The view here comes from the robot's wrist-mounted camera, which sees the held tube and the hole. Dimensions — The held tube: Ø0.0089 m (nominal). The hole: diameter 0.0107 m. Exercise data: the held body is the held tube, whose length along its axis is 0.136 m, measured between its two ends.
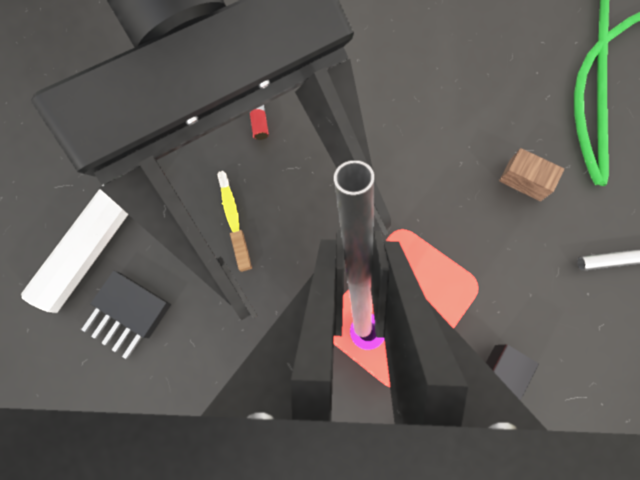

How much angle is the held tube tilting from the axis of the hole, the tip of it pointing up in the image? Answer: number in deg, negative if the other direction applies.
-10

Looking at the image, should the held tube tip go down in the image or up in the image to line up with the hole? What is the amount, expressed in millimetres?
Down, 1.0 mm

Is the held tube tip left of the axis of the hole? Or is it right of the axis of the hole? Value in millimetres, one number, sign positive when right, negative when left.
-3.5

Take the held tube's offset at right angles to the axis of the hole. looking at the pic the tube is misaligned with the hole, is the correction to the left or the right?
to the right

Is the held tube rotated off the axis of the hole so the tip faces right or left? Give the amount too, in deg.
Right, 4°

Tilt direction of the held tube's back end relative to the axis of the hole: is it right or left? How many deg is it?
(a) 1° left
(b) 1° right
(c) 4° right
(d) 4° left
d
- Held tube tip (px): (362, 328)
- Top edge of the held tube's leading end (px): (362, 319)
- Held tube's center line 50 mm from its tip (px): (360, 297)
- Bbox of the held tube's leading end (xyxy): [353, 319, 371, 336]
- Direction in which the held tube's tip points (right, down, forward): [0.10, 0.43, 0.90]
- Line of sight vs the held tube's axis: 14°

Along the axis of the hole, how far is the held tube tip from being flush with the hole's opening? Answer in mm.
Hard to tell from nearly end-on: roughly 5 to 29 mm. A side view would help.
